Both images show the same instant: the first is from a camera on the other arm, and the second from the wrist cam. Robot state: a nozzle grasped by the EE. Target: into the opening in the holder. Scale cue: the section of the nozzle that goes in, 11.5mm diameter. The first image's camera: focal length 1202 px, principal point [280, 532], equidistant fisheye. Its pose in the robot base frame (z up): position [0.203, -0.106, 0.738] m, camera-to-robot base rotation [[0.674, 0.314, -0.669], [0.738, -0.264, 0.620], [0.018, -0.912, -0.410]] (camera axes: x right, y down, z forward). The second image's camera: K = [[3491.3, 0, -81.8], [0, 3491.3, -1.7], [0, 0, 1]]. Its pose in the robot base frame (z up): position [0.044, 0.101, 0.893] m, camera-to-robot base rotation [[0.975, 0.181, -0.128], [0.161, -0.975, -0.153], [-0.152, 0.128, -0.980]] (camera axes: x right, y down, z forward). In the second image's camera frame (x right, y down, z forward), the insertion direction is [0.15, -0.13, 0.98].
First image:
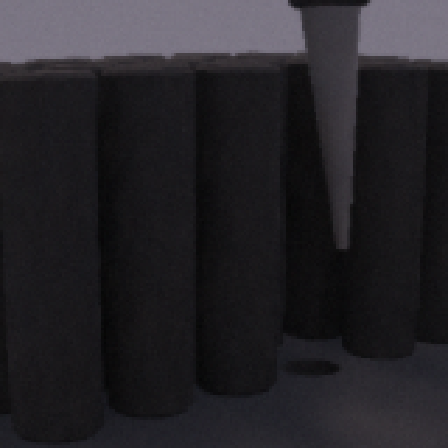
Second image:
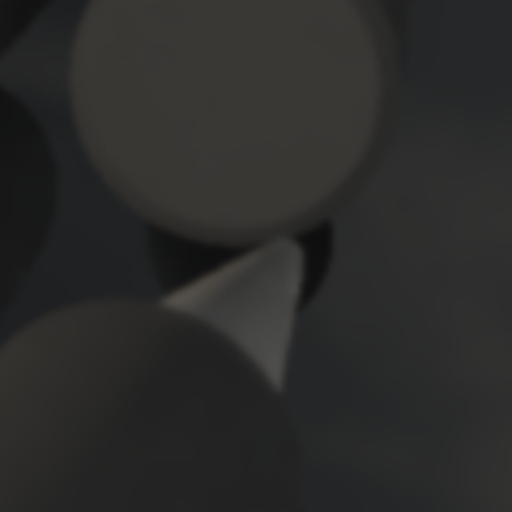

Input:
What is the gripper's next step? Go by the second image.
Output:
Swing the nozzle's back end 5° right, pivoting on its leading end. Shift the nozzle 4.0 mm left and 3.9 mm down in the image. Then slide it straight in.
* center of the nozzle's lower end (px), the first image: [342, 248]
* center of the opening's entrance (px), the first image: [310, 367]
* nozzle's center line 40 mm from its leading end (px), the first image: [332, 42]
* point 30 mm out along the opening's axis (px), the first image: [314, 218]
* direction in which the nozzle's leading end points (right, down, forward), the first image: [0.06, 0.93, 0.35]
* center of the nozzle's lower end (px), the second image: [283, 258]
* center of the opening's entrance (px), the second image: [239, 240]
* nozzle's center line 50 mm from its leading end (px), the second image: [118, 484]
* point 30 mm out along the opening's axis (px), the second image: [206, 345]
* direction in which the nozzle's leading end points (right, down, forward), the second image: [0.24, -0.12, 0.96]
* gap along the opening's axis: 24.2 mm
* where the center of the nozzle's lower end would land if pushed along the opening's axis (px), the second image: [302, 183]
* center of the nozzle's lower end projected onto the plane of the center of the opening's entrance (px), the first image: [338, 367]

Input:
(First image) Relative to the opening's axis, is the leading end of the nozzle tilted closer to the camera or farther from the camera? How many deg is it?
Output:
closer, 3°
